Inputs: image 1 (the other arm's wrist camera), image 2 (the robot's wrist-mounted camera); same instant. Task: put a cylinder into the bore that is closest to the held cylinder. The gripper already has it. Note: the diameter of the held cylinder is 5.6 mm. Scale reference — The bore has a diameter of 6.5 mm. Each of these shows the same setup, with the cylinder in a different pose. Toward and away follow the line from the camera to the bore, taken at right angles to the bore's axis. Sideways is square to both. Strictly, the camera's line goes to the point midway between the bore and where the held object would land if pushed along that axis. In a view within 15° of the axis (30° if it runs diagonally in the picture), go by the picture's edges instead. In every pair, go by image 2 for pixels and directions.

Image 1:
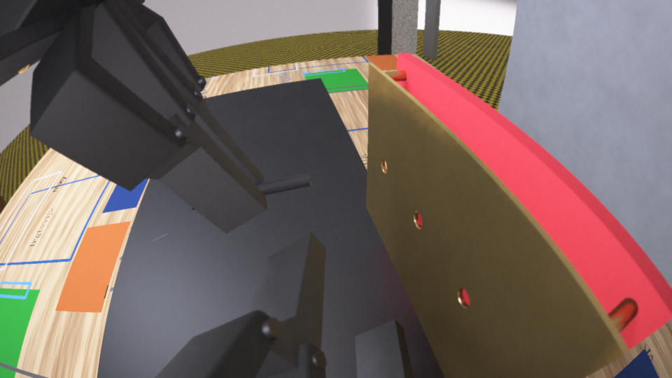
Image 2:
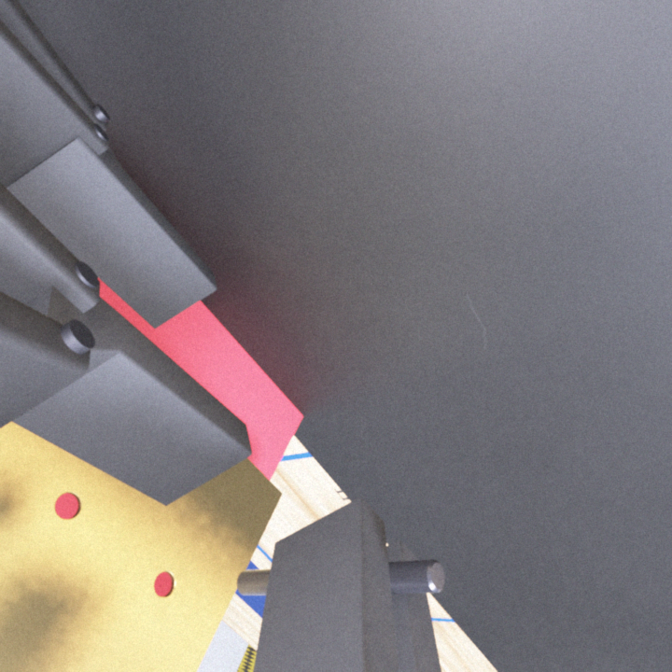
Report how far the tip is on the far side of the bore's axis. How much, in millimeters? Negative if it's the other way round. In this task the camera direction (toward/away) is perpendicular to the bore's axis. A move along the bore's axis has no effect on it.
-0.1
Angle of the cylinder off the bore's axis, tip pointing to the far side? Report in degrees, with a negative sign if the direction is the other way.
-0.2
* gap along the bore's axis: 34.0 mm

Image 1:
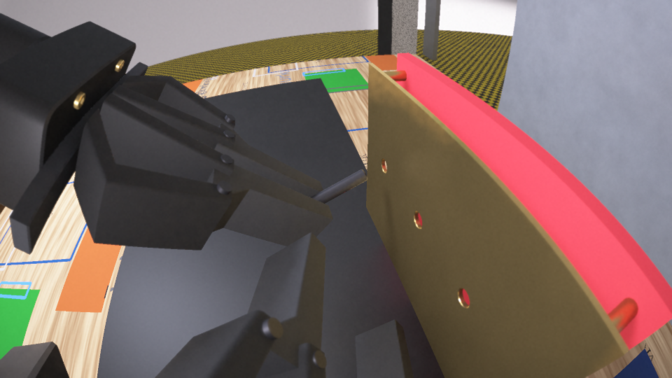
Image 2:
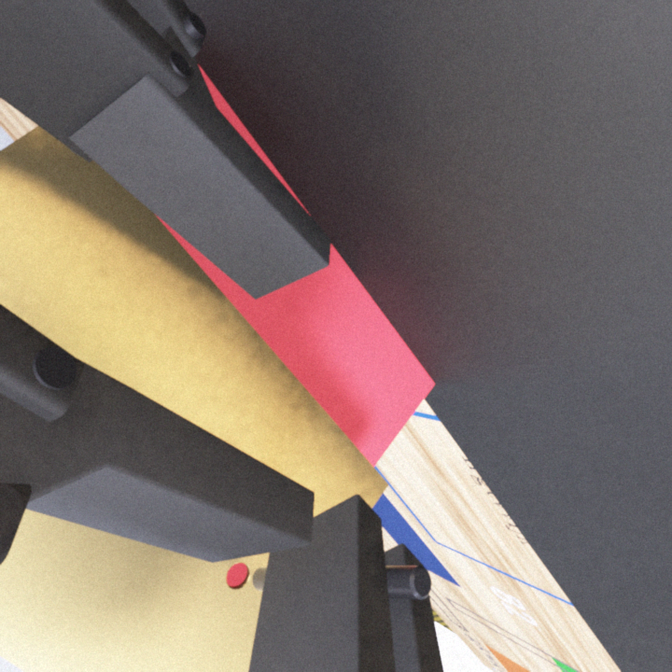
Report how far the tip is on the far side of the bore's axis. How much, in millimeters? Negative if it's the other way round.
0.1
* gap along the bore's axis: 9.0 mm

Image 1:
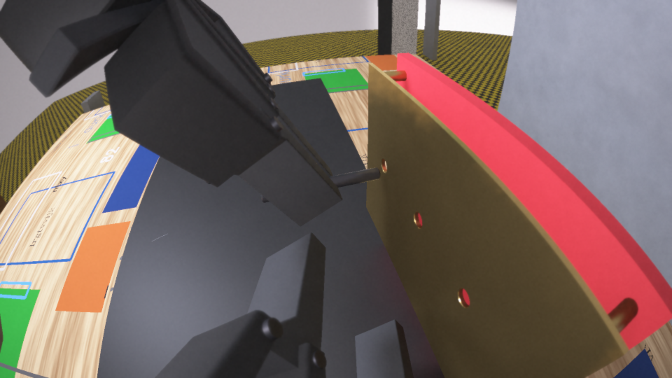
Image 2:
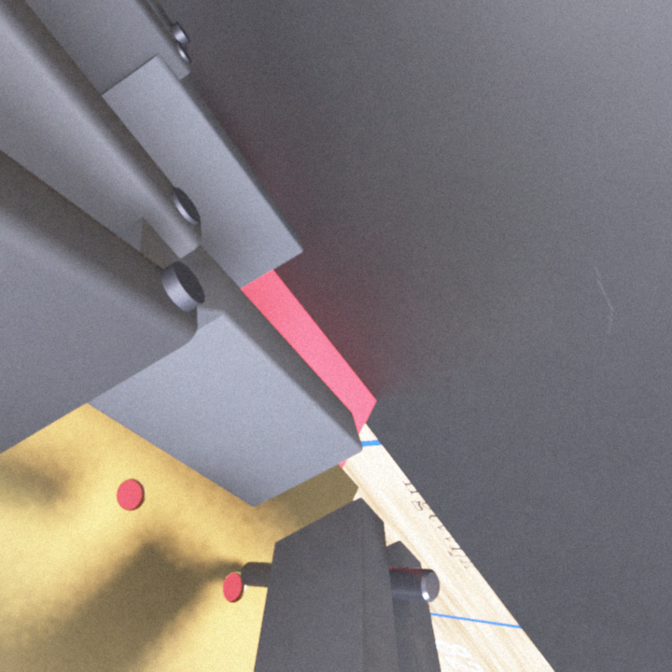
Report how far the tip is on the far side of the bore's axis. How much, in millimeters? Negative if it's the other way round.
1.8
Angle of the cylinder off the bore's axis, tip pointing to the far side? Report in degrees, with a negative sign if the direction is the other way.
0.0
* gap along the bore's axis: 2.4 mm

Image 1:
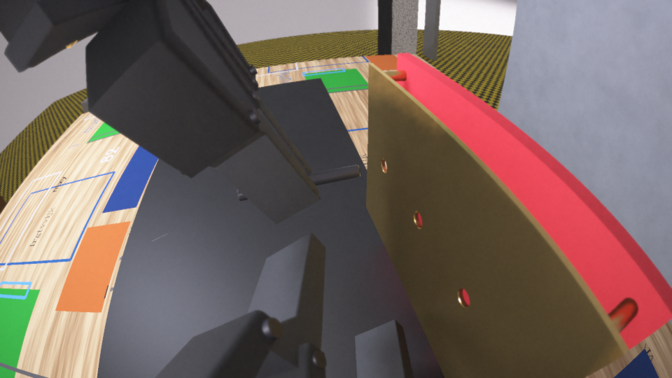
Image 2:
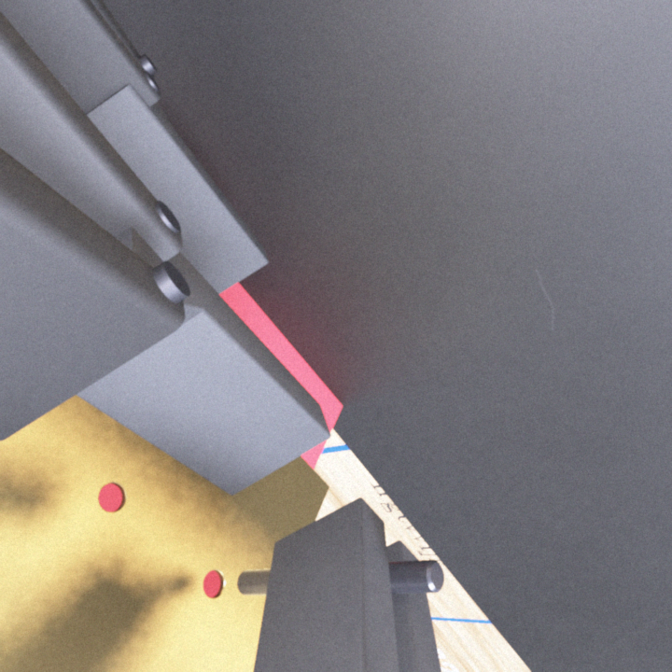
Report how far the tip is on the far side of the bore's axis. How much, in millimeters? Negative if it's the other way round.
0.0
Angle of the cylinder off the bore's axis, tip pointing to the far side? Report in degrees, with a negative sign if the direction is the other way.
0.0
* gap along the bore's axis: 11.9 mm

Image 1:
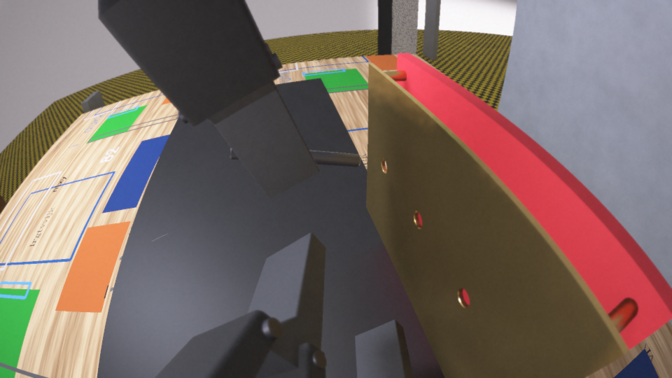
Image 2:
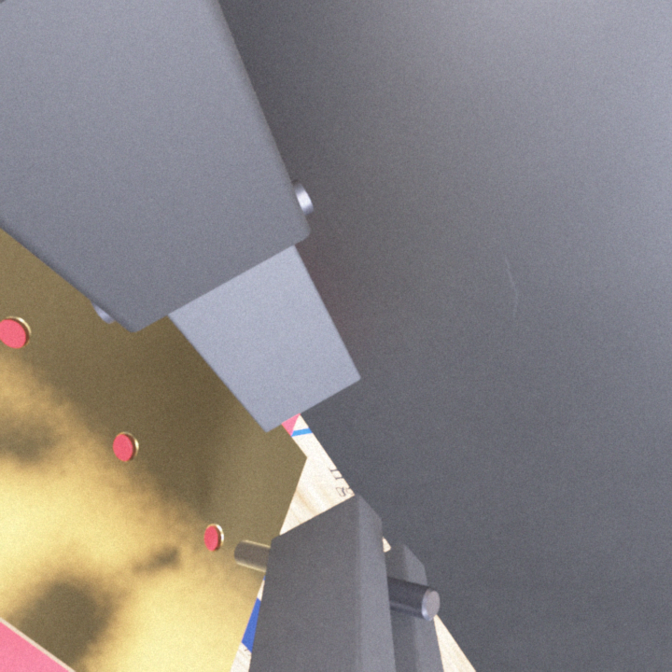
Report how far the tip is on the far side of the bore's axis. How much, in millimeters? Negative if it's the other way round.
-3.5
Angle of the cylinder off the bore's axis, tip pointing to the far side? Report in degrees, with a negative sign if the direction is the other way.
9.6
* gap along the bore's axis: 12.1 mm

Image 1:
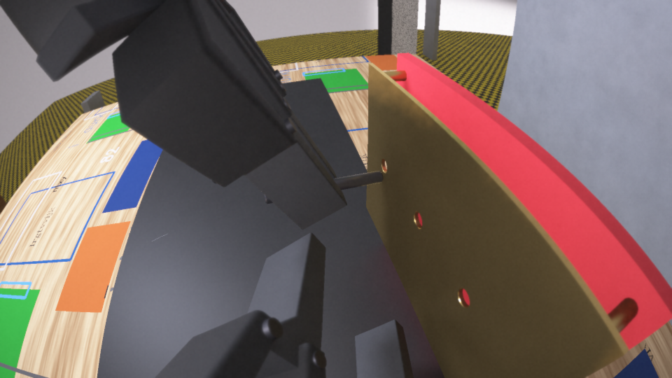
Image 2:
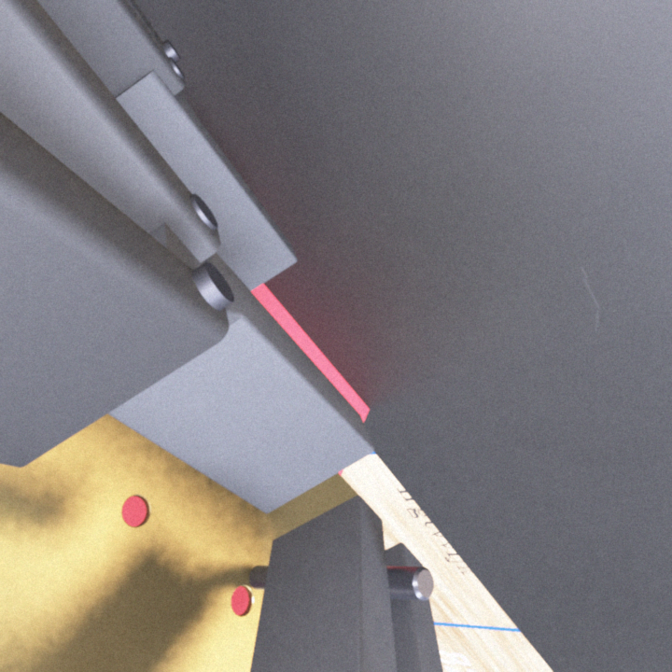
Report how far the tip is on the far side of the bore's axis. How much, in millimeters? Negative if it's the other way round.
3.4
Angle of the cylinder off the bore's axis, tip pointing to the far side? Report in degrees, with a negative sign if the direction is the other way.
6.1
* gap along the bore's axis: 1.0 mm
